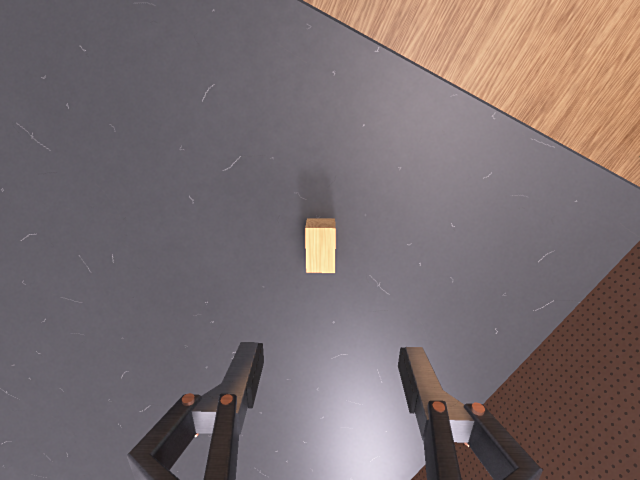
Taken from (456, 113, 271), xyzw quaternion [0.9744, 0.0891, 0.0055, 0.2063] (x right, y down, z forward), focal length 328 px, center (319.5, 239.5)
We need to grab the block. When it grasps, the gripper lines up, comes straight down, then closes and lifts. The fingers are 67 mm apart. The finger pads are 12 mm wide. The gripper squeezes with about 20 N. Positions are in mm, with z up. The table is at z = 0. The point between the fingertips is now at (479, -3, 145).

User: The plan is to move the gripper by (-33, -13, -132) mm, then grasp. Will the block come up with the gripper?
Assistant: No

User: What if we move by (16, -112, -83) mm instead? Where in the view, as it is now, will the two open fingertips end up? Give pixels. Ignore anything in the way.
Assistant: (285, 385) and (362, 387)

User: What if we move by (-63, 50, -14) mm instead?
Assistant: (146, 227) and (289, 230)
